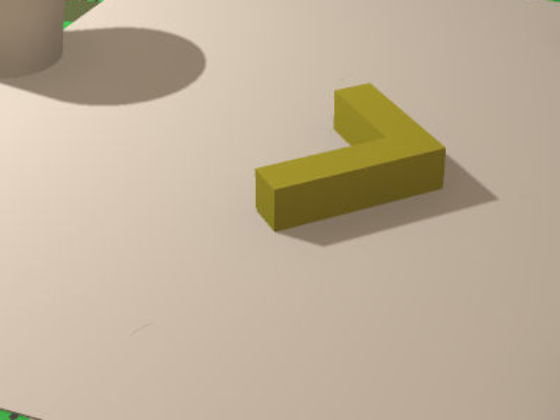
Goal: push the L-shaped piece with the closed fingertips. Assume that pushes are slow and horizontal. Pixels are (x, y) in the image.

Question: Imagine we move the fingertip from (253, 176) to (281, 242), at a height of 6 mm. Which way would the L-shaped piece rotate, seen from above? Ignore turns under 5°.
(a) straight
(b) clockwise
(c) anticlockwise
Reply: c
